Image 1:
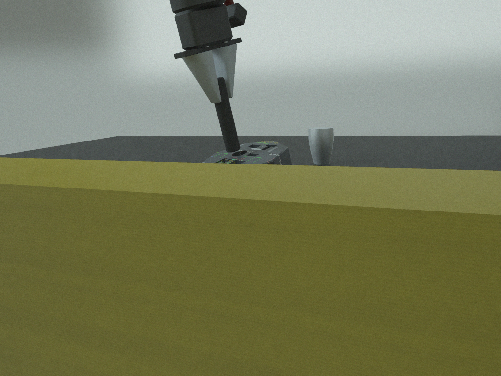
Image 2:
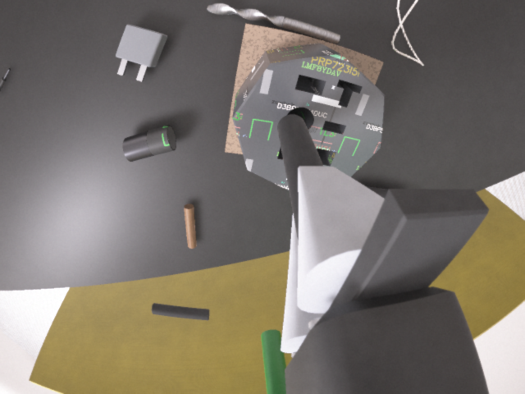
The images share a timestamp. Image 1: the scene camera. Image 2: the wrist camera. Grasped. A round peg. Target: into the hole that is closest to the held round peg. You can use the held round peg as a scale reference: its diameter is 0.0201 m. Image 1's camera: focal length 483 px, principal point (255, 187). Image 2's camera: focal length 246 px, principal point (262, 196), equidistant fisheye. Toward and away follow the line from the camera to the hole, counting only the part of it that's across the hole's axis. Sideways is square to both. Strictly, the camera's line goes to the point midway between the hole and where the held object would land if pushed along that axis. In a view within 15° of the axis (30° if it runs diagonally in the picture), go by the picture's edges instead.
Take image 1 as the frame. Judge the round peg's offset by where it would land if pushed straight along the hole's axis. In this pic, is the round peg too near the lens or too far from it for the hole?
Too far
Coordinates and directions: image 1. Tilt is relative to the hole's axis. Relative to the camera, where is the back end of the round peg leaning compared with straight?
Away from the camera
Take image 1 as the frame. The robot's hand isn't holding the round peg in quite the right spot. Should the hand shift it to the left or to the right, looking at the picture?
It should shift it to the right.
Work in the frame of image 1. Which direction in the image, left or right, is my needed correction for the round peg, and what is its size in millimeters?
Right, 6.8 mm
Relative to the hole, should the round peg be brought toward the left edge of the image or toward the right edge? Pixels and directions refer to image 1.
It should be brought toward the right edge.
